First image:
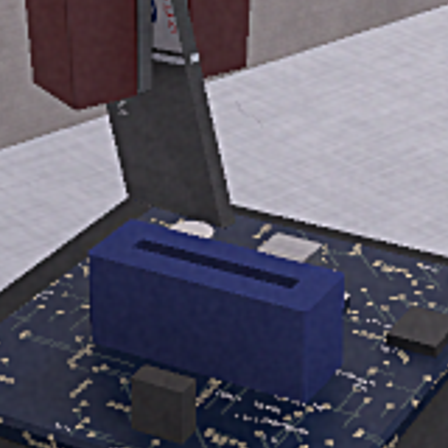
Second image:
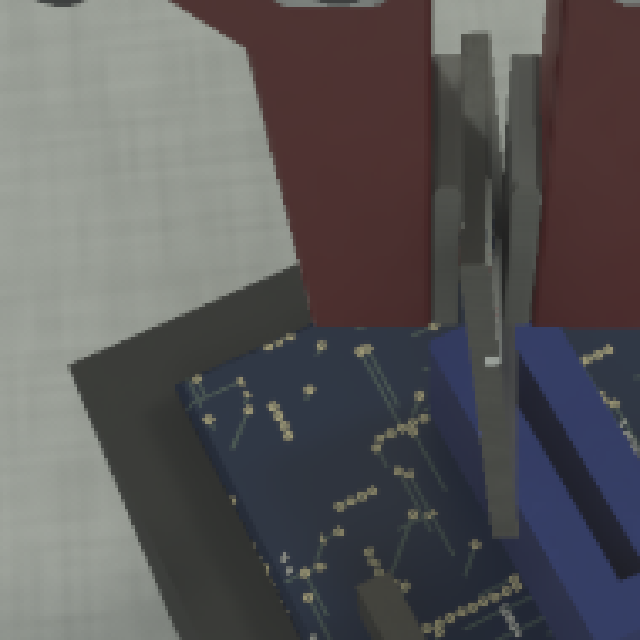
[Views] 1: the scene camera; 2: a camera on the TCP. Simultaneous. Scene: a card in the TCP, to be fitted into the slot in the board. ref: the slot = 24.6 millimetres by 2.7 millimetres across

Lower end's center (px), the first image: (179, 211)
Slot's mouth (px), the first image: (214, 263)
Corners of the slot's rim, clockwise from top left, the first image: (131, 247), (142, 239), (300, 280), (291, 288)
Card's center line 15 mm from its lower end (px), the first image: (155, 103)
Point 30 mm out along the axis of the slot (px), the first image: (213, 57)
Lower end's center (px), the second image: (504, 424)
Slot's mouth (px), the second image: (567, 463)
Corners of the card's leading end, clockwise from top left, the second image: (492, 319), (516, 318), (518, 537), (492, 539)
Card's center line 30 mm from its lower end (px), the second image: (477, 163)
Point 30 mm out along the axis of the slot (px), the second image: (594, 296)
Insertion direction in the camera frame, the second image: [0.03, 0.35, 0.94]
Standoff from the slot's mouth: 10 mm
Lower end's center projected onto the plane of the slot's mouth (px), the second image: (500, 472)
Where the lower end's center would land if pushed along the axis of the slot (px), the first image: (180, 278)
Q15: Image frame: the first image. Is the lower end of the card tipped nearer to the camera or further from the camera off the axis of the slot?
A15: Nearer
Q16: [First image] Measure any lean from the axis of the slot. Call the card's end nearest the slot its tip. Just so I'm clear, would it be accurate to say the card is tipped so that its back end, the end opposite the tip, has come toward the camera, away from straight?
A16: No
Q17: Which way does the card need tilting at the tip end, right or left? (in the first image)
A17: Left
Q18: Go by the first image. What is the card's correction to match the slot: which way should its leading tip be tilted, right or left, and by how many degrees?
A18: Left, 11.8 degrees
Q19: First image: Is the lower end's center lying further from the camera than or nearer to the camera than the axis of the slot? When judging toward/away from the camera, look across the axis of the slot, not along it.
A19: Nearer
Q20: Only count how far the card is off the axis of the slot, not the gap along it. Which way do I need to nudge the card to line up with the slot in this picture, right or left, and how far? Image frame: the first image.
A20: Right, 5 mm
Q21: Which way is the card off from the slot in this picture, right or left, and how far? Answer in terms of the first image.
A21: Left, 5 mm
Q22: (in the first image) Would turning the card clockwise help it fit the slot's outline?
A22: No.
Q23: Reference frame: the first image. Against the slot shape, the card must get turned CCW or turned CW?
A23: CCW
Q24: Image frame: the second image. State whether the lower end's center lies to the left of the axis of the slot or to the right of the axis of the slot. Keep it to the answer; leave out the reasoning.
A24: Left
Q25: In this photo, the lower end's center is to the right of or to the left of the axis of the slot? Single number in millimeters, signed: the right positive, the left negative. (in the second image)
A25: -6
